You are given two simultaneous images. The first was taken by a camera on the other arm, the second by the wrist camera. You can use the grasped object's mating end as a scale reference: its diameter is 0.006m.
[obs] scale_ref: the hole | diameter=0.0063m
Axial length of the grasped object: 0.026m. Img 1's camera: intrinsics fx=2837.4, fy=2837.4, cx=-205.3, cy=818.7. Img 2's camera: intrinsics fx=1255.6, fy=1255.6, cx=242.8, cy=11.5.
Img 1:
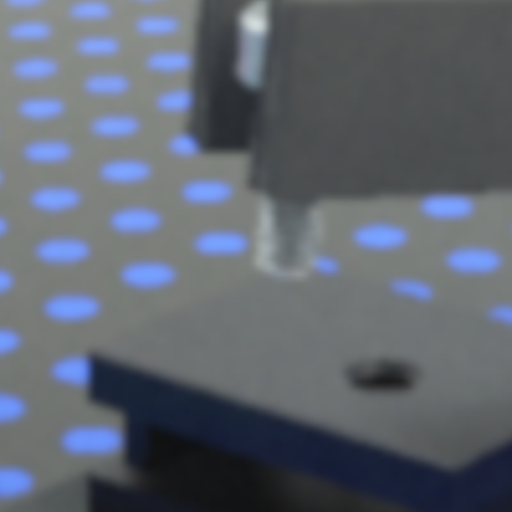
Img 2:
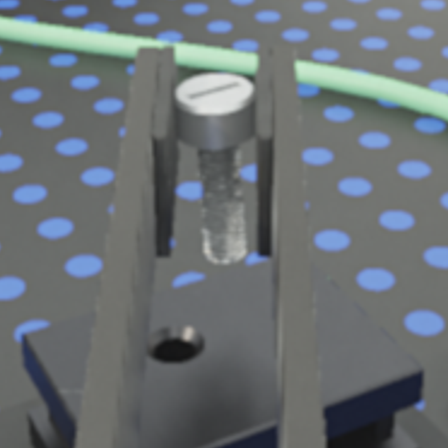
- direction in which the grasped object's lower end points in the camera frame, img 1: [0.04, 0.83, 0.55]
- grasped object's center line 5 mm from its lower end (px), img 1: [290, 218]
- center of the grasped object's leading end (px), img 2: [225, 252]
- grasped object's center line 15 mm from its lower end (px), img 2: [219, 160]
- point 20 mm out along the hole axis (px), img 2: [170, 221]
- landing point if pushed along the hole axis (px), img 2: [226, 312]
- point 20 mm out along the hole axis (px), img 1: [393, 182]
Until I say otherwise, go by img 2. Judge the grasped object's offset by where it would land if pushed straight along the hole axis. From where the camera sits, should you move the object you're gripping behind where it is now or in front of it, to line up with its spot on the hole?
In front
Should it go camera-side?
Yes.
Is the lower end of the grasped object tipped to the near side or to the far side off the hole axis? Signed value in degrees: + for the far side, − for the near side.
0
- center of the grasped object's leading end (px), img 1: [287, 266]
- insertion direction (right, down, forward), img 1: [0.06, 0.86, 0.51]
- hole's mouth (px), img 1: [383, 375]
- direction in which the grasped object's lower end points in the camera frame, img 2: [0.06, 0.92, 0.38]
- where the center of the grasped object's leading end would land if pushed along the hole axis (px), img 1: [284, 361]
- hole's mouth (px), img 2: [174, 344]
